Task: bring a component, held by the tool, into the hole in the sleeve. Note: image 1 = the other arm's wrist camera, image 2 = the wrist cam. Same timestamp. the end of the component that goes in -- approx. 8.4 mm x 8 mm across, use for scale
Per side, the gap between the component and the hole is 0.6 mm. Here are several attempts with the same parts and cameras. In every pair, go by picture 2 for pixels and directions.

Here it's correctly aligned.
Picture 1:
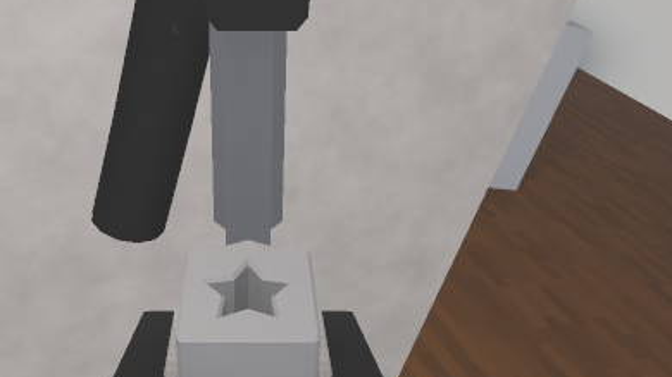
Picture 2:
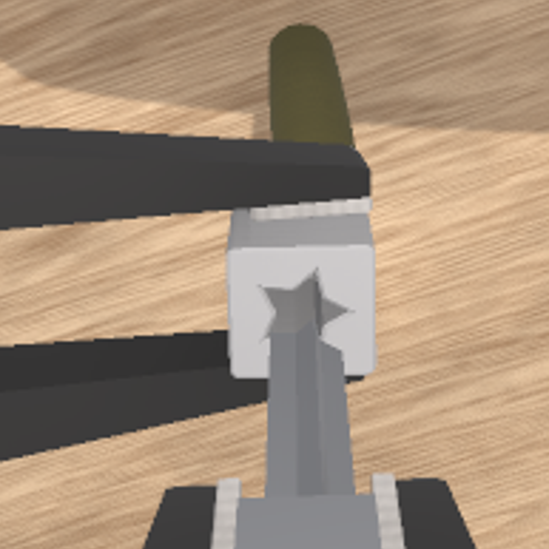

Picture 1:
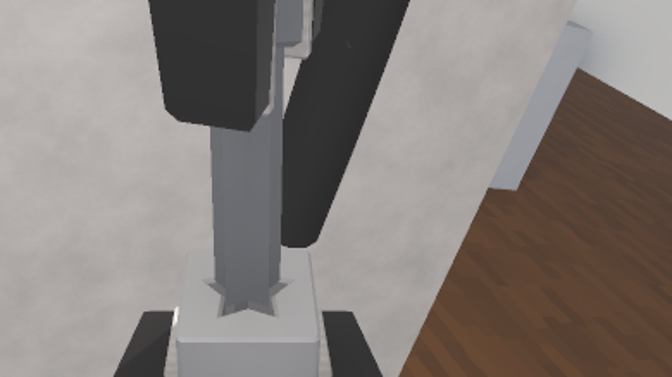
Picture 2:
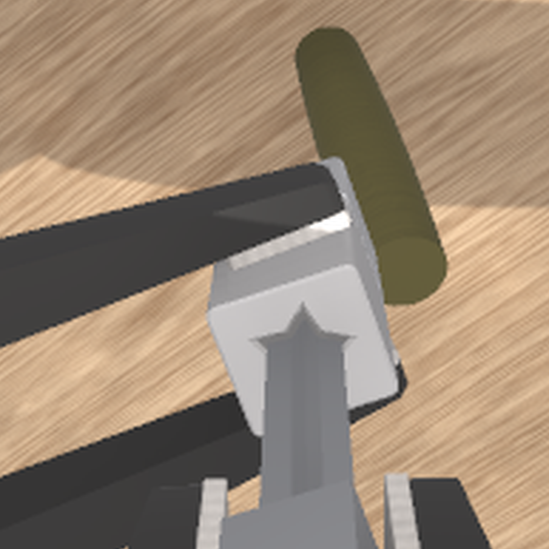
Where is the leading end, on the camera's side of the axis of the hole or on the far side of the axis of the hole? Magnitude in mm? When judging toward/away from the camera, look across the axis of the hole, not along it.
0.1 mm to the camera's side
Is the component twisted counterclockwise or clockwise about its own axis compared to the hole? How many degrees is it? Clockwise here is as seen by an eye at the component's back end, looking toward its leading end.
0°
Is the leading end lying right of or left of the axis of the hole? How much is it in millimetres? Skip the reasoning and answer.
0.2 mm right
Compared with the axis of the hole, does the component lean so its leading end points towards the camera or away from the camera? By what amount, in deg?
0°
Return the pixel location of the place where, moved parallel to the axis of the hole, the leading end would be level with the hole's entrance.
(305, 353)

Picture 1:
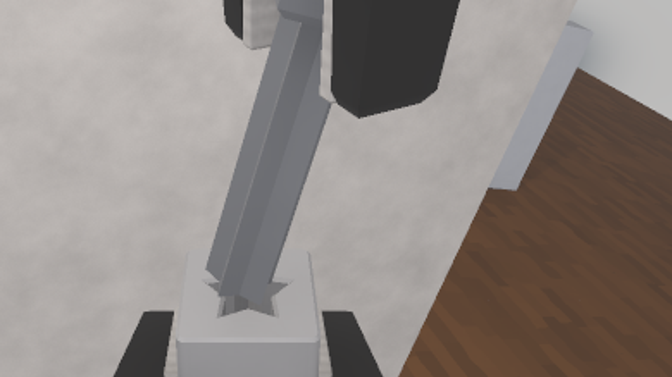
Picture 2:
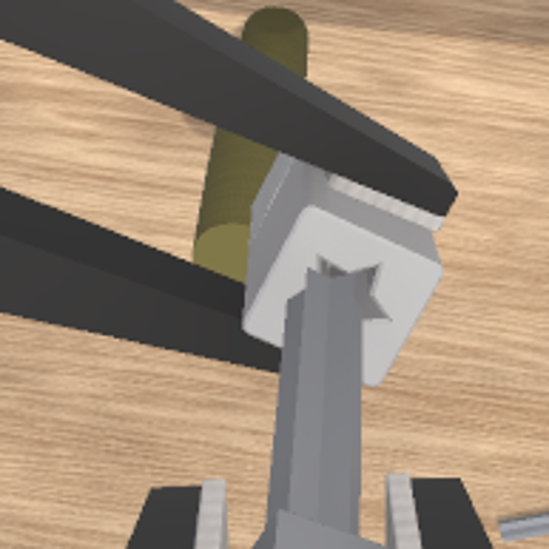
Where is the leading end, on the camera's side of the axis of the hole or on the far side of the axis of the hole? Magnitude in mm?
2.4 mm to the camera's side
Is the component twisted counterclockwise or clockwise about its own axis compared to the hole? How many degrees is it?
1° counterclockwise
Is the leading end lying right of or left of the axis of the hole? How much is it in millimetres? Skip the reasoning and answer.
1.7 mm left
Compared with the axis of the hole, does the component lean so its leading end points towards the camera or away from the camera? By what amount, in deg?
15° towards
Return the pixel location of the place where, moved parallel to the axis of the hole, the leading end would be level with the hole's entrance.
(325, 282)

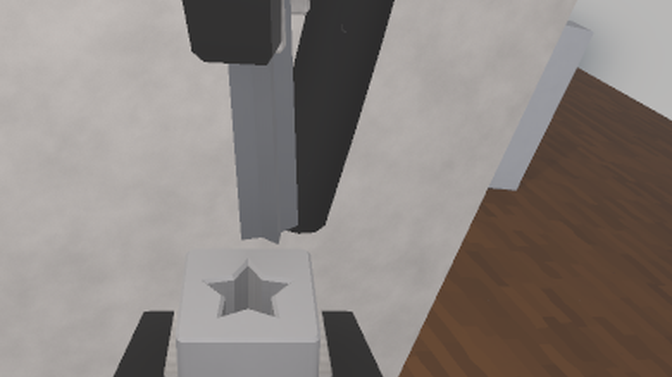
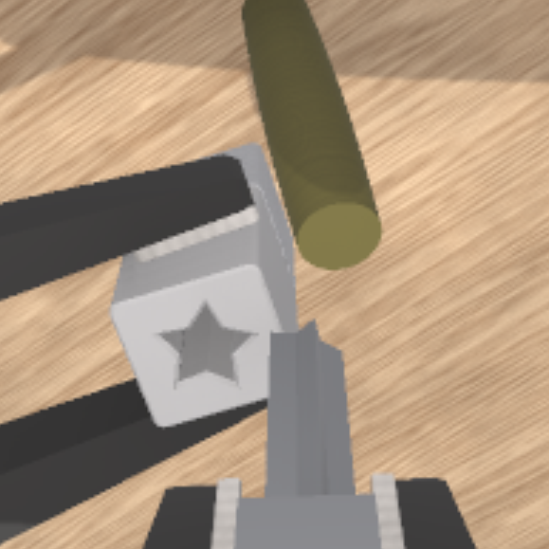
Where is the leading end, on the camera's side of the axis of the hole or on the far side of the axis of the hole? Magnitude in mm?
1.0 mm to the camera's side
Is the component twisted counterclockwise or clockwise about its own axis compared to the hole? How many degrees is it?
16° clockwise
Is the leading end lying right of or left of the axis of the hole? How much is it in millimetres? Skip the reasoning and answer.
10.8 mm right
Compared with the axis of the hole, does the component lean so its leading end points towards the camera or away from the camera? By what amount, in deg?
3° away
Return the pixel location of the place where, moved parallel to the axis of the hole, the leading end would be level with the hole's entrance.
(302, 342)
